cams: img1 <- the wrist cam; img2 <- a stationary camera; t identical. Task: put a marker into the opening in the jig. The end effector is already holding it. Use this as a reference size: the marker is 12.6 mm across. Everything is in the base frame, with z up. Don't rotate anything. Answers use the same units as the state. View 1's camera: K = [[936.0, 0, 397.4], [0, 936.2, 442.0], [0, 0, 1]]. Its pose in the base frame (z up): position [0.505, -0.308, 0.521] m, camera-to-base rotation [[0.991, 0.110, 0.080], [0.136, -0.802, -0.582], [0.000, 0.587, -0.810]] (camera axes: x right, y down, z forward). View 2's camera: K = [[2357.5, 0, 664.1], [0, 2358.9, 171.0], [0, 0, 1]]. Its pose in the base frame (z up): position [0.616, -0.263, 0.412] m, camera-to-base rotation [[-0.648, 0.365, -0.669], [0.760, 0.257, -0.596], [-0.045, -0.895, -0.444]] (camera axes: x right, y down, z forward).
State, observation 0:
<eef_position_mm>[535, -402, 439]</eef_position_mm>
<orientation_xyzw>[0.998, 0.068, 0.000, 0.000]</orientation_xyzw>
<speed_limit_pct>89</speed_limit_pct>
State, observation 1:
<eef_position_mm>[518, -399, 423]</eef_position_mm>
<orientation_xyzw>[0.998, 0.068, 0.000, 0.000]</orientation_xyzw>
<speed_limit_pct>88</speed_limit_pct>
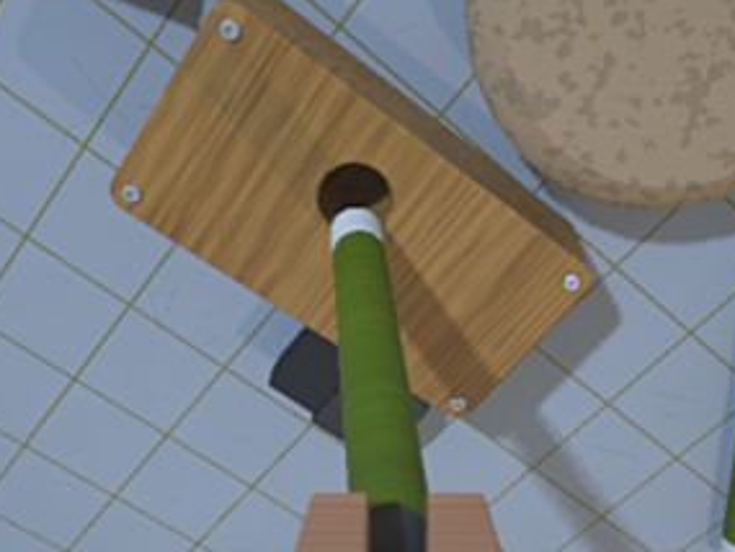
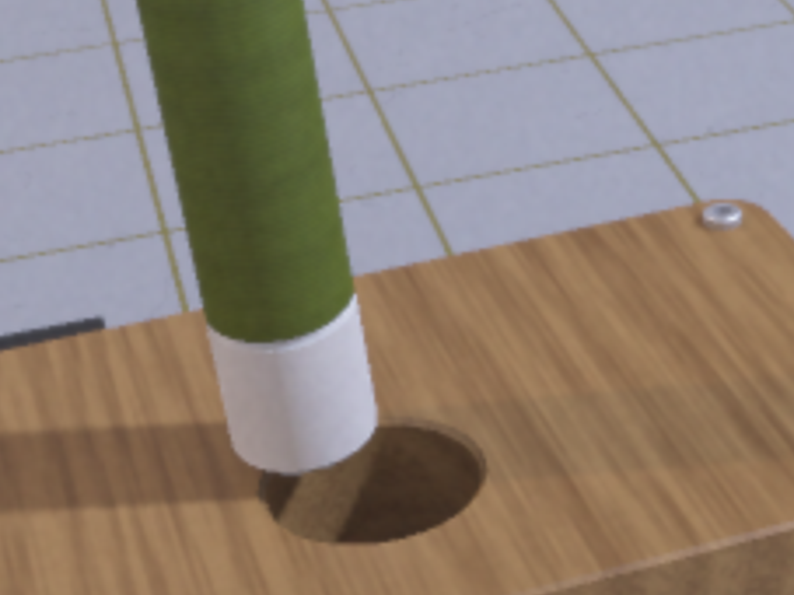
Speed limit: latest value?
88%
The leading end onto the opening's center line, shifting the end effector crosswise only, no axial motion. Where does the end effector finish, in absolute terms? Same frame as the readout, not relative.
[517, -392, 423]
